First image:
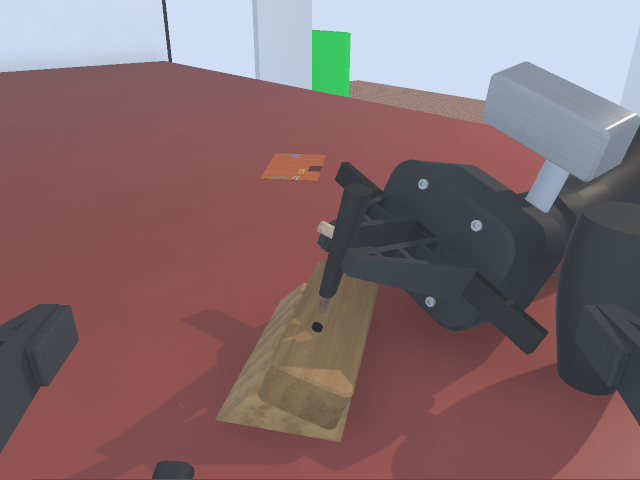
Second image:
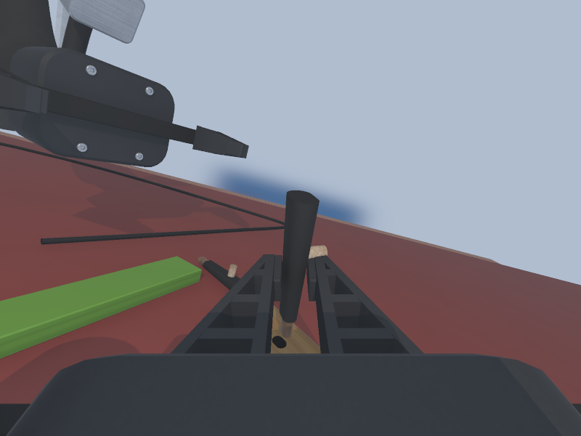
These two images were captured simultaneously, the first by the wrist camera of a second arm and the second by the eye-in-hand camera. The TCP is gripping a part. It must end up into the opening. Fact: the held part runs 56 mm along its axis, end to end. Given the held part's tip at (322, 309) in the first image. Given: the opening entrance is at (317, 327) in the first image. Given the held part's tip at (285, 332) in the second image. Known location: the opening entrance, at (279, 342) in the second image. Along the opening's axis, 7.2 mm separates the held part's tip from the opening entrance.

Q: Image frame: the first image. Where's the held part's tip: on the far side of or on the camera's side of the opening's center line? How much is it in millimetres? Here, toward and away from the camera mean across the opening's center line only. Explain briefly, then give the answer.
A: The first image: leading end at (322, 309), opening at (317, 327)
The second image: leading end at (285, 332), opening at (279, 342)
Let g be the gap along the axis, d the offset away from the first image's camera, and s the offset to the right in the first image
s ≈ -0.9 mm
In the first image it looks 7.5 mm out along the axis: 0.8 g + 0.6 d = 7.5
In the second image it looks 3.5 mm out along the axis: 0.66 g - 0.59 d - 0.46 s = 3.5
Solving: g = 7.2 mm, d = 2.9 mm
=> far side, 2.9 mm
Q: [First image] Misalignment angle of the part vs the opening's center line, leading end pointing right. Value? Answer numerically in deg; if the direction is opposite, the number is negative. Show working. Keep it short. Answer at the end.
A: Leading end at (322, 309)
50 mm back along its center line: (354, 204)
If it were straight, that would be at (365, 208)
The difference has a component of 12.5 px left
At about 2.65 px/mm, that's 12.5 / 2.65 = 4.7 mm
Its back end leans asin(4.7 / 50) = 5° that way, so its leading end points right
=> +5
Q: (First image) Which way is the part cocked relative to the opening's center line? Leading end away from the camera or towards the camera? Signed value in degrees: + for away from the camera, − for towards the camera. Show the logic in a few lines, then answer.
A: If it were straight, the part would be seen about 55° from end-on
It's seen about 56° from end-on
Its back end leans 56 - 55 = 1° away from the camera, so its leading end points towards the camera
=> -1
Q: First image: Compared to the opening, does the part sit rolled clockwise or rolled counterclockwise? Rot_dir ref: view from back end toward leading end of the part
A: clockwise
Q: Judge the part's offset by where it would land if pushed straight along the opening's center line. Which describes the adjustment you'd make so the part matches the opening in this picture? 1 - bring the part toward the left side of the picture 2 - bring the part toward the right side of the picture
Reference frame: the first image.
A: 2
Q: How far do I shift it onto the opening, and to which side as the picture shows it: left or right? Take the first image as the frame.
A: 0.9 mm to the right
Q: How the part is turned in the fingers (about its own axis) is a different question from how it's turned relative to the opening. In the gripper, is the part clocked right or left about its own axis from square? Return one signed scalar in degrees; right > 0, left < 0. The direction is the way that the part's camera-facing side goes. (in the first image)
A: +20
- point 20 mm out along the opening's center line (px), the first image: (333, 290)
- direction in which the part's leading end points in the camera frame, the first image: [-0.24, 0.86, 0.45]
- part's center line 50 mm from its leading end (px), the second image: (300, 214)
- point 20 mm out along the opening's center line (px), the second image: (279, 304)
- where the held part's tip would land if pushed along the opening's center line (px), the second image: (285, 345)
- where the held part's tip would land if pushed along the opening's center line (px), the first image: (316, 322)
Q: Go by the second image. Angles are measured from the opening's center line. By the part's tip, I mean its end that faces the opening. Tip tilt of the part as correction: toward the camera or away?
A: As correction, the tip should be tilted 3° away from the camera.
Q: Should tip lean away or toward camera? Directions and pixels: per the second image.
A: away
